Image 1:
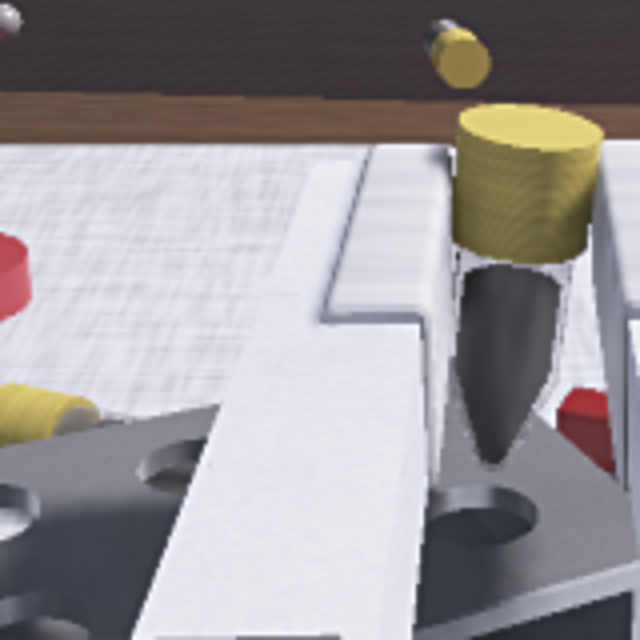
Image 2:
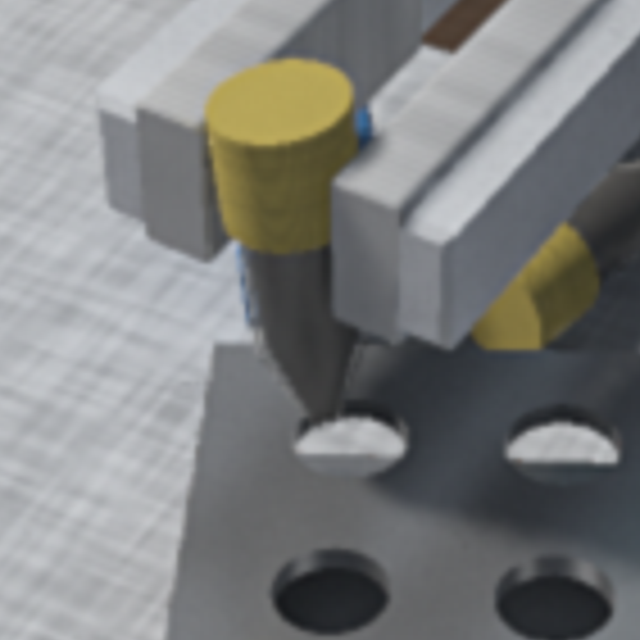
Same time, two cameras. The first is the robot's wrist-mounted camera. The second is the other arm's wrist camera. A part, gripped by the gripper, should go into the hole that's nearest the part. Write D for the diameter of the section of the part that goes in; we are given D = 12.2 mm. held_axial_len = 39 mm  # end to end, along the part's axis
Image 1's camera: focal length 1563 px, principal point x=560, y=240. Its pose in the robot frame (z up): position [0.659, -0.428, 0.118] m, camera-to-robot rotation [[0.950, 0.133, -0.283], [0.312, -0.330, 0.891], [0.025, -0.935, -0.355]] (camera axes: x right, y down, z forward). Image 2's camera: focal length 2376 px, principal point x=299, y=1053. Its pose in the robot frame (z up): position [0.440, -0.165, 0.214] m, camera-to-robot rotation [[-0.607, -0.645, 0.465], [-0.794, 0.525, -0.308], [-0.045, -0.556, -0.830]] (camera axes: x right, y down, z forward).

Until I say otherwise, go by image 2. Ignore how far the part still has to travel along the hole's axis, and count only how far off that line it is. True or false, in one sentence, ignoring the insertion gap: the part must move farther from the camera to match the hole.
True, it must move farther from the camera.
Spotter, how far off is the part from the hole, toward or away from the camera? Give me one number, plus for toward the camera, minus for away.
+2.1 mm
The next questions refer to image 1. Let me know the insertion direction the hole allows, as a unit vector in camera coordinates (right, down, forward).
[-0.03, 0.93, 0.35]
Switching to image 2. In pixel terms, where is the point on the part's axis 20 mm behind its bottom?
x=301, y=266
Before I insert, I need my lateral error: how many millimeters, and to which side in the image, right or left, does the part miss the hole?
2.8 mm, left
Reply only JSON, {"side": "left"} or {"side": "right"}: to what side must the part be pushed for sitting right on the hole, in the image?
{"side": "right"}
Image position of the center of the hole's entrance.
x=349, y=437
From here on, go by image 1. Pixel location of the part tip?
x=490, y=464
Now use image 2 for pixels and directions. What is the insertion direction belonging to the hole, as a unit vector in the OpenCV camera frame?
[0.05, 0.56, 0.83]
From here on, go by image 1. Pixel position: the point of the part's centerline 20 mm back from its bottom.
x=510, y=297
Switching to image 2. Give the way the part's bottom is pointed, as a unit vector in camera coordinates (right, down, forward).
[0.12, 0.60, 0.79]
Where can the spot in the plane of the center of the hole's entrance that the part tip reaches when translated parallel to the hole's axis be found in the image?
x=325, y=451
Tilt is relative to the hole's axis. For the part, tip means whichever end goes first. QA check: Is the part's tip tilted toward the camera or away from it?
The tip is tilted 3° toward the camera.
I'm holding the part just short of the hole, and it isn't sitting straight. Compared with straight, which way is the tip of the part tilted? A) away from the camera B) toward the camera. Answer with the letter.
B
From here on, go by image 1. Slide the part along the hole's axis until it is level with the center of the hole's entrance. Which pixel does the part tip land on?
x=490, y=499
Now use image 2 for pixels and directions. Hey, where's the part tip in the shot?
x=324, y=421
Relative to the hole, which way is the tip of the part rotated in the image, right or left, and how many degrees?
Right, 4 degrees
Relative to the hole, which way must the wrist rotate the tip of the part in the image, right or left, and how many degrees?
Left, 4 degrees
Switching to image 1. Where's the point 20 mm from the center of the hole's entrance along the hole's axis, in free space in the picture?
x=480, y=346
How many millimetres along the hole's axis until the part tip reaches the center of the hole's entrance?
4.4 mm
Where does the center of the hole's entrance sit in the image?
x=479, y=514
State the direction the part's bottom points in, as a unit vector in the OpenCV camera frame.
[-0.12, 0.93, 0.35]
